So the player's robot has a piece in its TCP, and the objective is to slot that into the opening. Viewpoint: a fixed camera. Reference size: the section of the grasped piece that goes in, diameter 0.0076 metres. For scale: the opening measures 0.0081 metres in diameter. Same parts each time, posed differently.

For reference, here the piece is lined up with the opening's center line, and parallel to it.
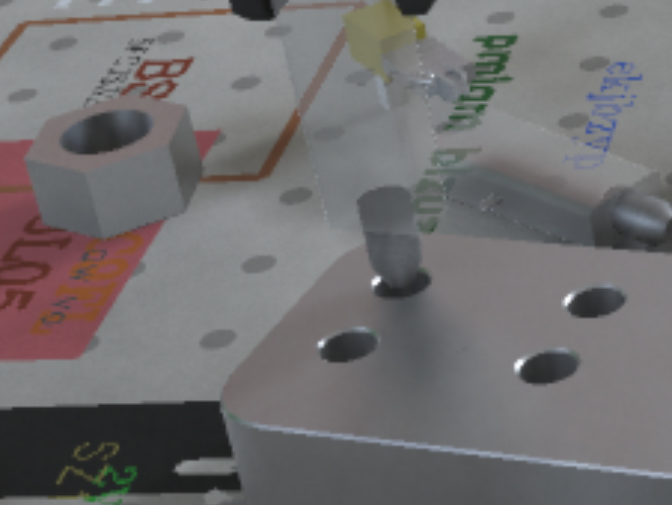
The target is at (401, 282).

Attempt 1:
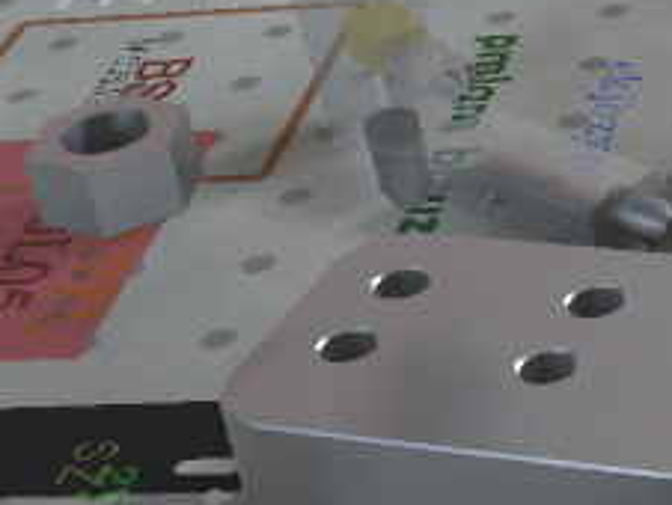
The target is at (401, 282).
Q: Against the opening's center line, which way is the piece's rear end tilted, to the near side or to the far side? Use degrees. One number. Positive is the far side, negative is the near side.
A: 1

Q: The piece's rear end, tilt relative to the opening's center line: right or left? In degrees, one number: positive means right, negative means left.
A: -2

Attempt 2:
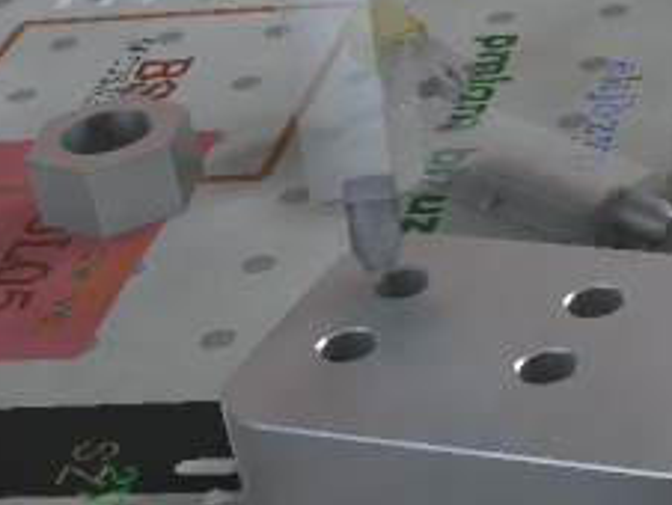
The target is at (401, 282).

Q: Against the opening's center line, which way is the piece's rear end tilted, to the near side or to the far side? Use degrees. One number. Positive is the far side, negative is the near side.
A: 23

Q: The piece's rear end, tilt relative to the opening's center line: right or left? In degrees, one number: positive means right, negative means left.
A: 4

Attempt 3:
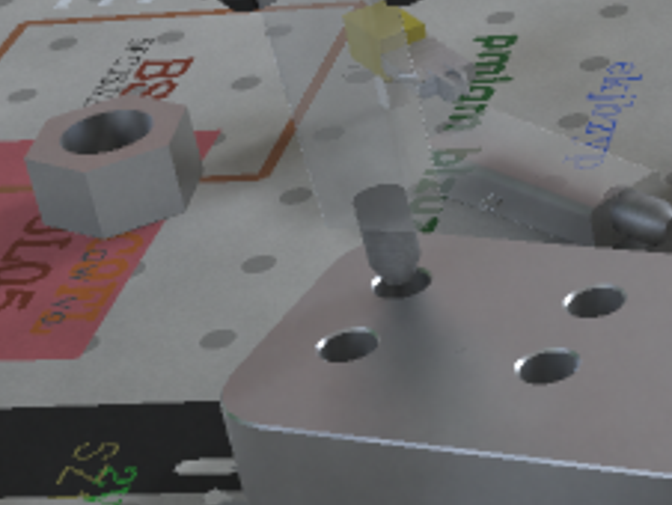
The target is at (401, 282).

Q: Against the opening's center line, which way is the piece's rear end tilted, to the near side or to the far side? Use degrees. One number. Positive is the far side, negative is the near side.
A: 1

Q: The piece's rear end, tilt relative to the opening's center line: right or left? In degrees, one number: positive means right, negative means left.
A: -2

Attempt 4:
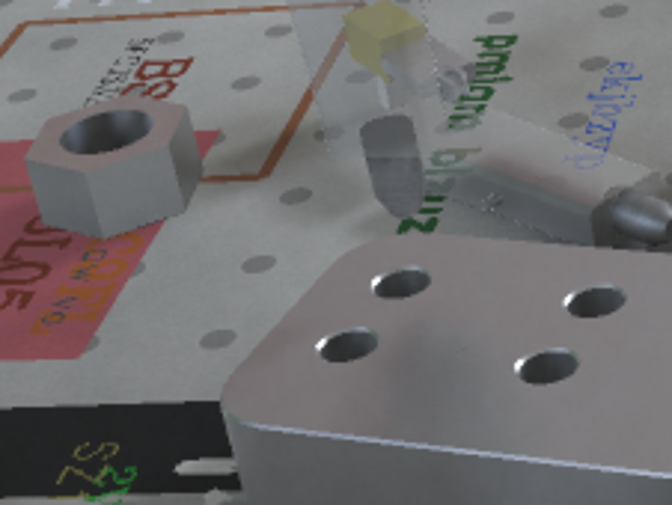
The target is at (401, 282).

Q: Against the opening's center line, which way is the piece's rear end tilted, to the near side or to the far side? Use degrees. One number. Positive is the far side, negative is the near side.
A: 5

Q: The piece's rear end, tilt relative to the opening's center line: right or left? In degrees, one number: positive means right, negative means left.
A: -2

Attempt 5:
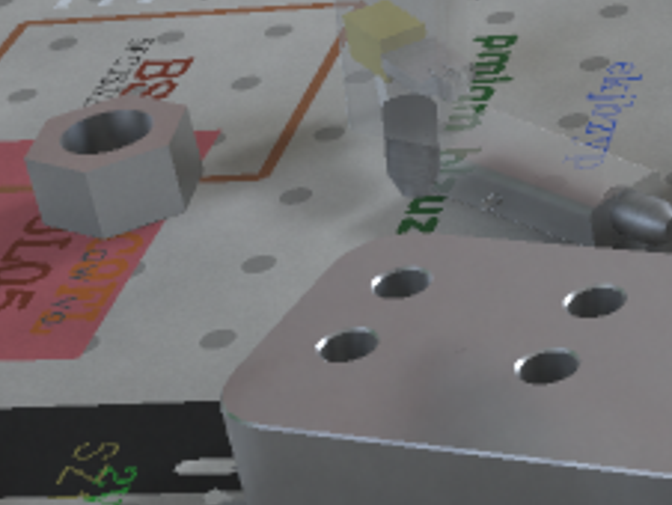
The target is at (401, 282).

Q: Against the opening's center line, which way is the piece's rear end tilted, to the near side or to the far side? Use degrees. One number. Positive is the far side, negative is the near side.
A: -3

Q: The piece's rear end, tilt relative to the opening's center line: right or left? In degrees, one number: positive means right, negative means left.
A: 6

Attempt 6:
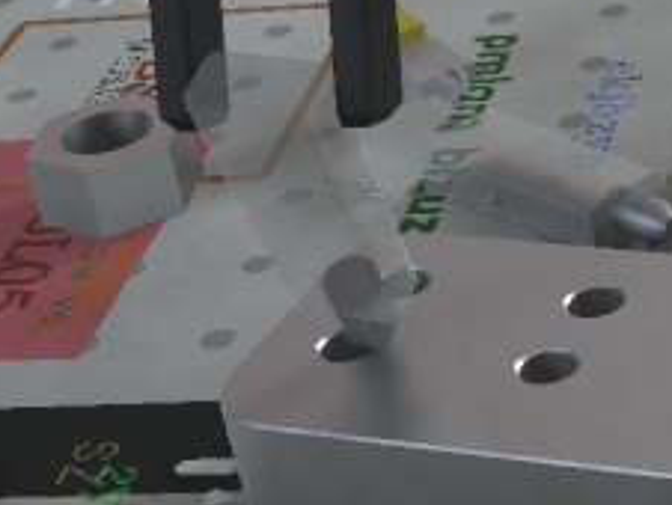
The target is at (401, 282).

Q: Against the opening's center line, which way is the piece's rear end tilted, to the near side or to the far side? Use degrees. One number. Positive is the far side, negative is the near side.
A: -19

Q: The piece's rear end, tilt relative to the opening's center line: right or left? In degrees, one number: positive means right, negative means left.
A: -8

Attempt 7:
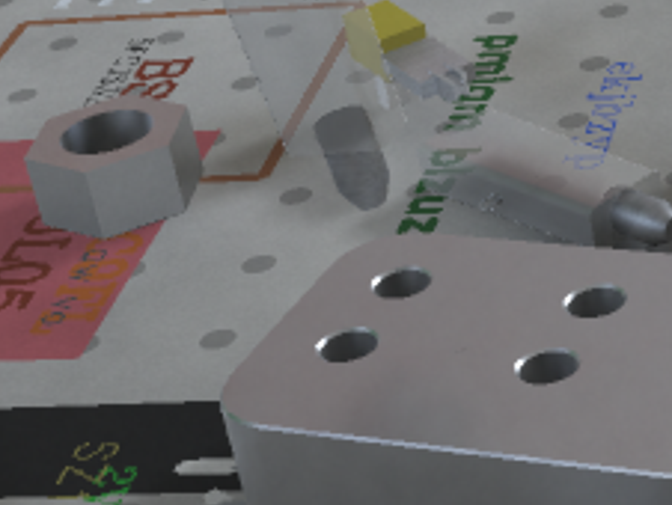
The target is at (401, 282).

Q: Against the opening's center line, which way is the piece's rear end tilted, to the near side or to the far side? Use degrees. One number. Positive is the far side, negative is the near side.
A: 3

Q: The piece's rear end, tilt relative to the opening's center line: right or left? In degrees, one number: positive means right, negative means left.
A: -8
